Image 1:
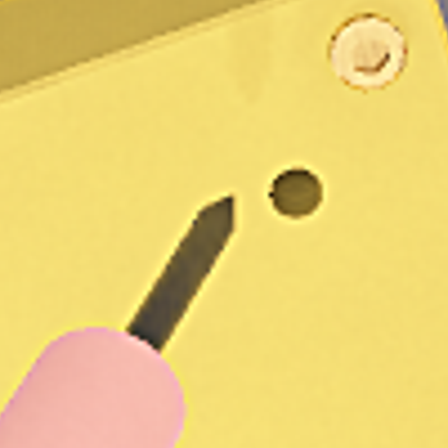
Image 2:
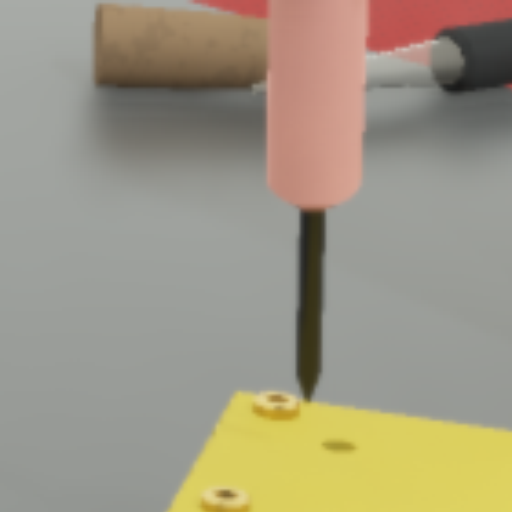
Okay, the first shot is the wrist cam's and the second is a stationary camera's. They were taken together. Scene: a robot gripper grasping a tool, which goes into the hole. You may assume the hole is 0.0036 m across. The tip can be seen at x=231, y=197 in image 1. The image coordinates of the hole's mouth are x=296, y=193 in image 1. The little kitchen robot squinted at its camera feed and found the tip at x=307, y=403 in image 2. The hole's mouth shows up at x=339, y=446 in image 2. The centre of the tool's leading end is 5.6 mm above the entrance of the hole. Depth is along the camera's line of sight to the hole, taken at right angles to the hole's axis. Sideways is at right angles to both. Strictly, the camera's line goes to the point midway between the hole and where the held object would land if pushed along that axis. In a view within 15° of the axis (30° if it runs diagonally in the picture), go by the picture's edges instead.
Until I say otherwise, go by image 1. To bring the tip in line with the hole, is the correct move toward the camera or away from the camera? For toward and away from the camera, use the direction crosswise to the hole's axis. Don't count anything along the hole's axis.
away
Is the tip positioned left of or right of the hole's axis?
left
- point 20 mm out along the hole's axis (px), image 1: x=337, y=294
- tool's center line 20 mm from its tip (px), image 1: x=148, y=332
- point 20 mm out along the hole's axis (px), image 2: x=357, y=261
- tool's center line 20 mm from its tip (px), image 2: x=311, y=248
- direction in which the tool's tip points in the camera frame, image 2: [-0.05, 0.65, 0.76]
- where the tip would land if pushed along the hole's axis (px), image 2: x=302, y=454
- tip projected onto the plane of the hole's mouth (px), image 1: x=223, y=171
